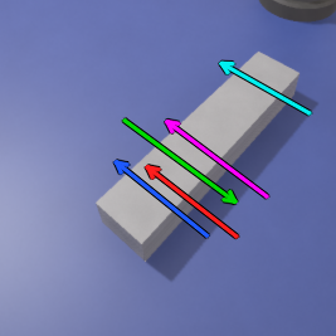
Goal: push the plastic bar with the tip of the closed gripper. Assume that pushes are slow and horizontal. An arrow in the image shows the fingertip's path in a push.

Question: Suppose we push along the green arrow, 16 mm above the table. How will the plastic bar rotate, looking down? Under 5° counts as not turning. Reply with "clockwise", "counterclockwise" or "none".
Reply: counterclockwise
